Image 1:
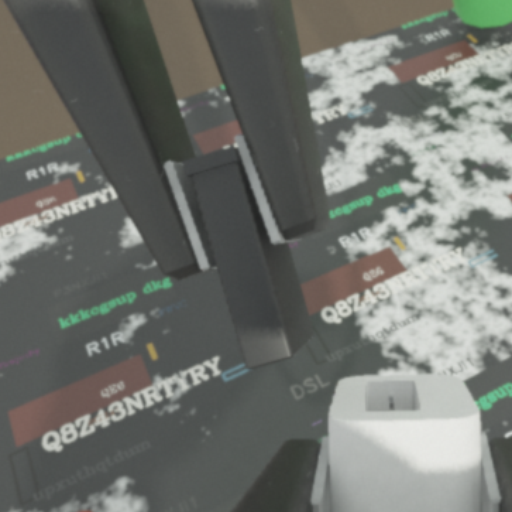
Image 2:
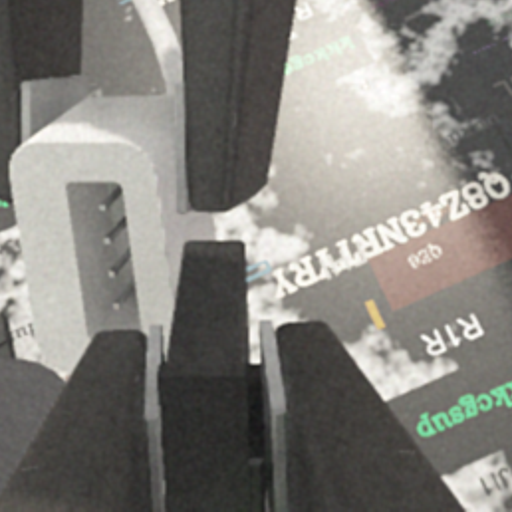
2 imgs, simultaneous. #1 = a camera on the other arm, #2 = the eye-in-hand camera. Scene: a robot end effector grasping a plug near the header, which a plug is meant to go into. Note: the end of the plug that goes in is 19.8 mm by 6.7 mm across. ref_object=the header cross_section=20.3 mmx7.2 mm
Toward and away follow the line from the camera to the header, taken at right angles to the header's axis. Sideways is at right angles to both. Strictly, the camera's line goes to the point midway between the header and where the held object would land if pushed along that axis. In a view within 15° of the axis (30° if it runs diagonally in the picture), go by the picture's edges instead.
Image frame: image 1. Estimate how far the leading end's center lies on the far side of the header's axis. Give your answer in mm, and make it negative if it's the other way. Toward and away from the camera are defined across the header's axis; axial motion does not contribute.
4.8
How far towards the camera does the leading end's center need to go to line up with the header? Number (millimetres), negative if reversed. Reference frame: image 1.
4.8
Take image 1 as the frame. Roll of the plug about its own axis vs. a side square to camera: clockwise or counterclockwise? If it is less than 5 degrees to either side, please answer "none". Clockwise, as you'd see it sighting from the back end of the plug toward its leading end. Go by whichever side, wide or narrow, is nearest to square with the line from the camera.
clockwise
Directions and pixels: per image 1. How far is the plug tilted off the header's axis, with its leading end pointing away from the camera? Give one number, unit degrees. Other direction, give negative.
-1
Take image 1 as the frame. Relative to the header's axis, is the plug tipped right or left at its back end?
left
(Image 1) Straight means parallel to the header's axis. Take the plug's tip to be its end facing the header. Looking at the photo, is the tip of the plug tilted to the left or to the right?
To the right.
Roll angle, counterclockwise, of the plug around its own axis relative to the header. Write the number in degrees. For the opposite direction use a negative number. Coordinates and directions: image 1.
-4
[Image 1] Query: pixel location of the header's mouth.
x=391, y=394
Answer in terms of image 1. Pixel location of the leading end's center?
x=283, y=351
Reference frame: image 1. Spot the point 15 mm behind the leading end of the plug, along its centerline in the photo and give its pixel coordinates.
x=254, y=251
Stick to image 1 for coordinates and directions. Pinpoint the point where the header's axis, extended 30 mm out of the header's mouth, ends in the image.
x=386, y=177
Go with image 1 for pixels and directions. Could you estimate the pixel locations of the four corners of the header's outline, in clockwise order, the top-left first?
x=366, y=381, x=414, y=380, x=421, y=410, x=363, y=411
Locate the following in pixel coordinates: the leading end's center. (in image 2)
x=218, y=324
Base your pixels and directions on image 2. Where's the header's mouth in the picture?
x=104, y=263
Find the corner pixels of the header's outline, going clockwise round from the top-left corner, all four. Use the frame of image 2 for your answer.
x=64, y=181, x=121, y=181, x=143, y=344, x=88, y=340
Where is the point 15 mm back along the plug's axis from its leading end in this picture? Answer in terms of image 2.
x=213, y=401
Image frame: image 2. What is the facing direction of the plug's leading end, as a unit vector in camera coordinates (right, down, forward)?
[0.07, -0.21, 0.98]
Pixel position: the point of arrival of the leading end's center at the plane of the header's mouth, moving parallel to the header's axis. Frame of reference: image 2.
x=232, y=299
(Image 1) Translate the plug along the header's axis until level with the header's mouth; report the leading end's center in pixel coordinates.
x=284, y=391
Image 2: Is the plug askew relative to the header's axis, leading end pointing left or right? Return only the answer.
left
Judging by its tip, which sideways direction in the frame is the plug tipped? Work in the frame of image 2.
Left
